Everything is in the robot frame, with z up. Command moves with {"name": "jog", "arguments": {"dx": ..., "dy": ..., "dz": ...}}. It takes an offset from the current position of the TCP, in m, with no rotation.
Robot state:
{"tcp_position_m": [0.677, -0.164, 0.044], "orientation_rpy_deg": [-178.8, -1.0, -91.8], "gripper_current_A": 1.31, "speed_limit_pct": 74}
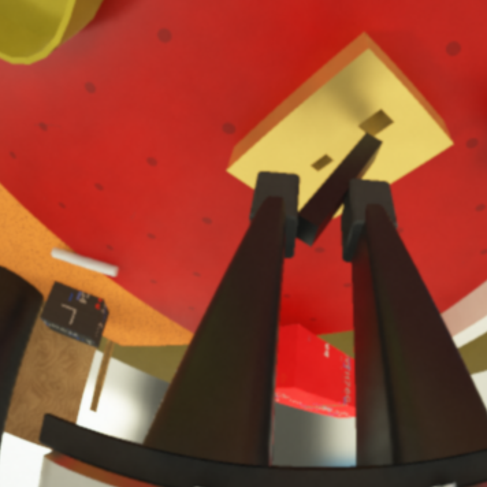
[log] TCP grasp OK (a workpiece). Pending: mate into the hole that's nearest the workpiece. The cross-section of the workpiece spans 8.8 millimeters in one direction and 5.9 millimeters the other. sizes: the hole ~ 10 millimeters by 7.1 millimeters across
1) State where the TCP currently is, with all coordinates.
[0.677, -0.164, 0.044]
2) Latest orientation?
[-178.8, -1.0, -91.8]
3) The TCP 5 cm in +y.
{"name": "jog", "arguments": {"dx": 0.000, "dy": 0.050, "dz": 0.000}}
